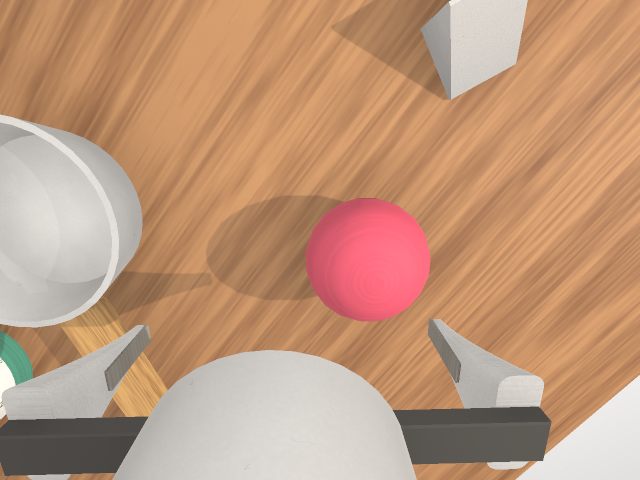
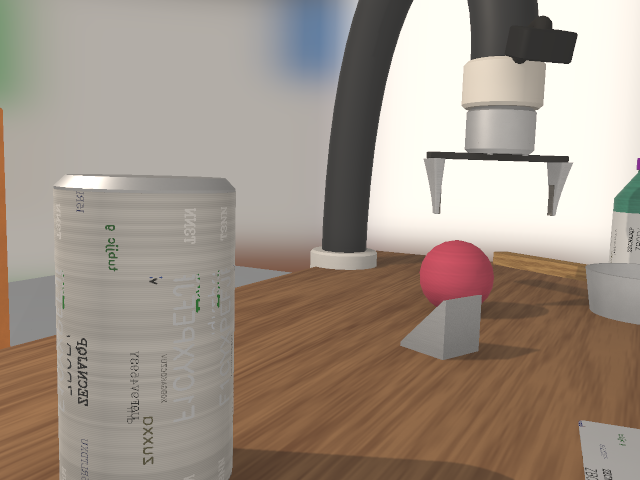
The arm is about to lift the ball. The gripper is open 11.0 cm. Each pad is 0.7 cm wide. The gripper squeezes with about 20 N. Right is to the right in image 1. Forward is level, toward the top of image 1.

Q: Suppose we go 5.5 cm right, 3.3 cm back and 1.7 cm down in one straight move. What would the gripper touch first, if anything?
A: Nothing
